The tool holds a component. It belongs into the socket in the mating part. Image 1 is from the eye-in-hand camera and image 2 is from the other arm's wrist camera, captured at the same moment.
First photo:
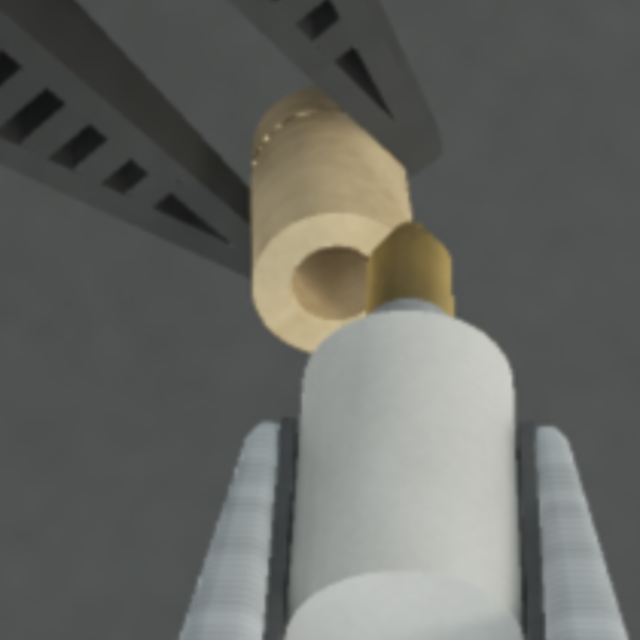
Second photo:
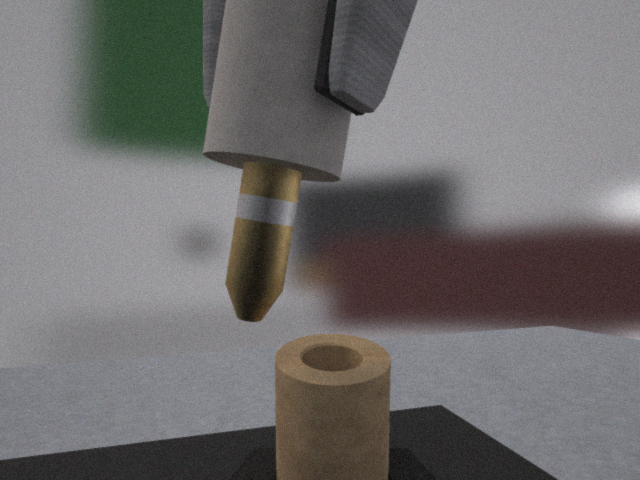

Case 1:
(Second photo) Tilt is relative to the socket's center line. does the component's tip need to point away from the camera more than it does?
yes

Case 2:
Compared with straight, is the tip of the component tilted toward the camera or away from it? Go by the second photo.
The tip is tilted 3.4° toward the camera.

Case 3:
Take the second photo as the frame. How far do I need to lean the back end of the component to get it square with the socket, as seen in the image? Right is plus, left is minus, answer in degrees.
-9.7°

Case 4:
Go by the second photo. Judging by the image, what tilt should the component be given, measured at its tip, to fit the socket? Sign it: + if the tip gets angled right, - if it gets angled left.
9.7°

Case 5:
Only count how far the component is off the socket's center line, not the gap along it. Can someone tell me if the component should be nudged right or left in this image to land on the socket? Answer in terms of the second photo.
It should be nudged right.

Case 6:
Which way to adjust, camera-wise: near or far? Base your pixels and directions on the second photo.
Far.

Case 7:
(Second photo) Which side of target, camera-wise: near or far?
Near.
